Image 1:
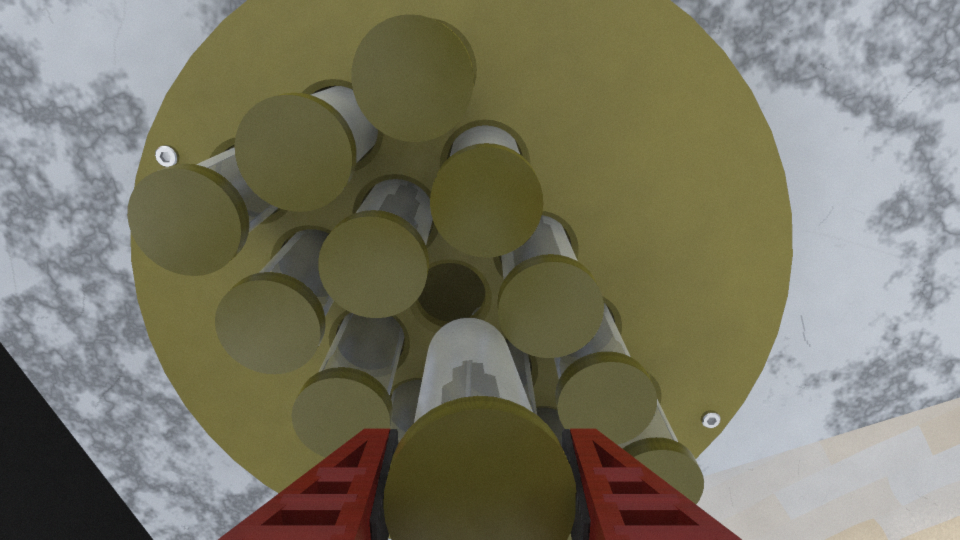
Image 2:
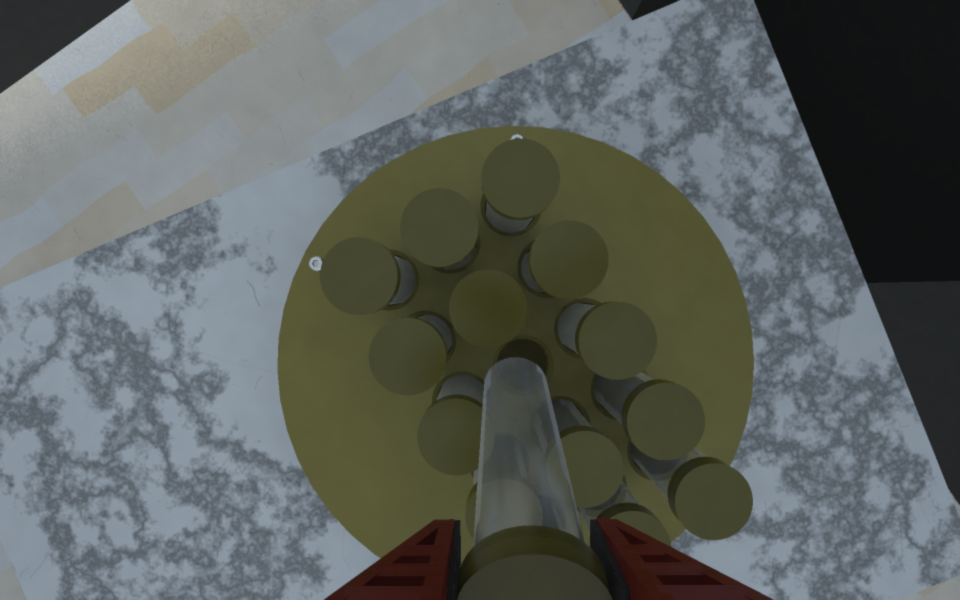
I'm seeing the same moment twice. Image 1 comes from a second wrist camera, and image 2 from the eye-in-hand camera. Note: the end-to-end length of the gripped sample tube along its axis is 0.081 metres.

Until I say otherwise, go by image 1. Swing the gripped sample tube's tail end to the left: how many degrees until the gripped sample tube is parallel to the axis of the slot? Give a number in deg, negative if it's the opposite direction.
+1

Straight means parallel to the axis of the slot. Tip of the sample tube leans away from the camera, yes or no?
Yes

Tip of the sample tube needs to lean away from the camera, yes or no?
No

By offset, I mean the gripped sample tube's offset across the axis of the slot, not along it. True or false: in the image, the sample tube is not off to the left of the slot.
True

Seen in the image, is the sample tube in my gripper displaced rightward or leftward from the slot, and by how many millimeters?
Rightward, 6.8 mm

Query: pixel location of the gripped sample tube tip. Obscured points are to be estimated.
(468, 357)

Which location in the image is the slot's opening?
(450, 298)

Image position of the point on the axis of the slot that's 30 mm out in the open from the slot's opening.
(445, 340)

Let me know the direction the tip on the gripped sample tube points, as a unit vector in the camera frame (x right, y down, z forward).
[-0.04, -0.10, 0.99]

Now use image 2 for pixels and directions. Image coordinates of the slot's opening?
(523, 365)

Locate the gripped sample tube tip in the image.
(515, 384)

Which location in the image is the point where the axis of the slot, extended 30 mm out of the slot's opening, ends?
(531, 379)

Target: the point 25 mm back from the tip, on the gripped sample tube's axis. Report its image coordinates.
(518, 424)

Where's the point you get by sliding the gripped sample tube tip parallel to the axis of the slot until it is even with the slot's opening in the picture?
(508, 365)

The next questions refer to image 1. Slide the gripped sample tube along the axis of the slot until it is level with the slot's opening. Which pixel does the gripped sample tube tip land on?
(470, 299)

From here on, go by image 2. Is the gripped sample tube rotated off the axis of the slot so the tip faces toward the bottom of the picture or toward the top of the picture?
up

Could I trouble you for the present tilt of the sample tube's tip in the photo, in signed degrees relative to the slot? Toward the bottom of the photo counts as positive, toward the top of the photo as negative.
-15°

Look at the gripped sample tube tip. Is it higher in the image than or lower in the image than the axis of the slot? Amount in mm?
higher, 0.2 mm
